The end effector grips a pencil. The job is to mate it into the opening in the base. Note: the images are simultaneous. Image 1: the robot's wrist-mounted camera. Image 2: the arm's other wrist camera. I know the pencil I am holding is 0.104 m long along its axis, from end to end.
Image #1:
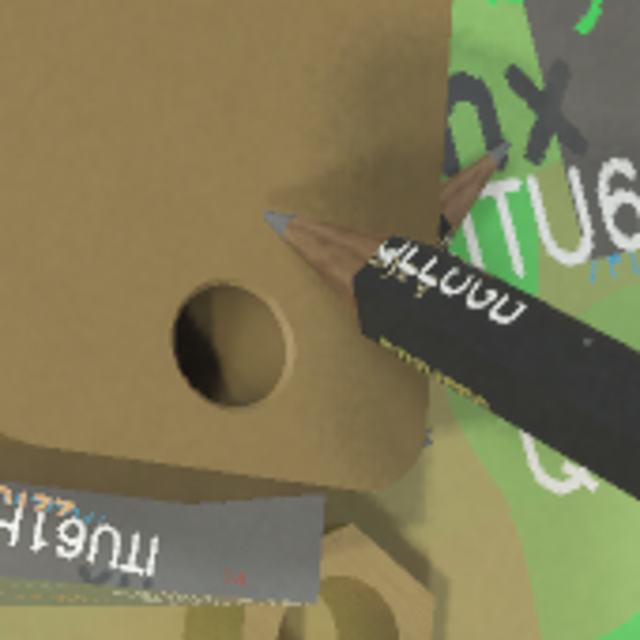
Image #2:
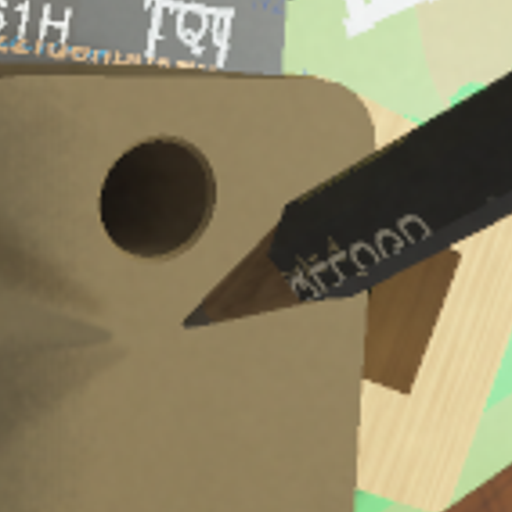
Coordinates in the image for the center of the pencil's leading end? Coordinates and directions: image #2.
(187, 323)
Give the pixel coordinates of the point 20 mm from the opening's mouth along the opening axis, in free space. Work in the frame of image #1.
(359, 323)
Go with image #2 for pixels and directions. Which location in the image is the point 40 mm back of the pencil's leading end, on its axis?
(435, 186)
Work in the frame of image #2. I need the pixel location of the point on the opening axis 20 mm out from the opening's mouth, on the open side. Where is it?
(277, 220)
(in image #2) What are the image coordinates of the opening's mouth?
(158, 199)
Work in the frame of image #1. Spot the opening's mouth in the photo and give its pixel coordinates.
(234, 345)
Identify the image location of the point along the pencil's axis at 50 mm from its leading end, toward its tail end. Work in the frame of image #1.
(599, 401)
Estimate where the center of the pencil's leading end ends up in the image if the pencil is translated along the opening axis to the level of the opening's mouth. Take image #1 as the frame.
(236, 224)
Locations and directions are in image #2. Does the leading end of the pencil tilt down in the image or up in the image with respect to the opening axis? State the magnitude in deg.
down, 22°
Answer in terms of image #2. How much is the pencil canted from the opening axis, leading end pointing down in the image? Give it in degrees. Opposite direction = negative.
22
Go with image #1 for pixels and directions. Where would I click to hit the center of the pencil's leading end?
(268, 215)
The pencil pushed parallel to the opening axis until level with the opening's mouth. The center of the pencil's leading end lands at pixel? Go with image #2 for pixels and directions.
(156, 315)
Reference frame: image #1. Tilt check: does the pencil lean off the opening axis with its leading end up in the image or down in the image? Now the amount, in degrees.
up, 22°
